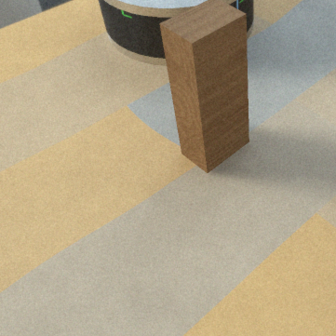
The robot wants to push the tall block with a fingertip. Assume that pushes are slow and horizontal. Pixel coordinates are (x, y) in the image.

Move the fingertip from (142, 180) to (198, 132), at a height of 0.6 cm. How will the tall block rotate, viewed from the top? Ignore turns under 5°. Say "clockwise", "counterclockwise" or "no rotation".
clockwise
